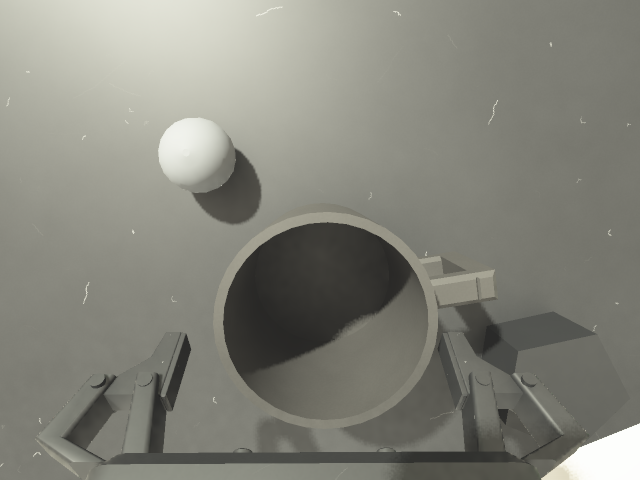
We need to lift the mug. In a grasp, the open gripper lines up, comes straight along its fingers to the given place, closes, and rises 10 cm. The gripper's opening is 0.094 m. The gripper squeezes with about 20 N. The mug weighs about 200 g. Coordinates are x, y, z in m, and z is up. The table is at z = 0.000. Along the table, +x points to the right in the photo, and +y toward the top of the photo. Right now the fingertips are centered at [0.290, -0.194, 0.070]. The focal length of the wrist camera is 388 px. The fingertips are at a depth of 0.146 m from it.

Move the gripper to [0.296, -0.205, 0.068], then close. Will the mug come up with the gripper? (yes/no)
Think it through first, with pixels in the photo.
Open fingertips: [207, 366] and [452, 366]
Their height above the table: 0.068 m
Way in: clear.
The fingers overlap it by 0.014 m from their tips.
Width at the pads: 0.070 m
Once gripped, the pads press on it about 20° from head-on.
Weight: about 200 g
Center of mass: [335, 288]
The pads can hold that.
Answer: yes

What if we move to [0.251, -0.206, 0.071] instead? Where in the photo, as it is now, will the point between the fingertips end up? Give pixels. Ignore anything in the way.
[211, 372]

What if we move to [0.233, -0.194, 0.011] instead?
[205, 297]

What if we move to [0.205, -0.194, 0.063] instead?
[96, 334]

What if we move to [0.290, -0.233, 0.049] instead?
[315, 407]
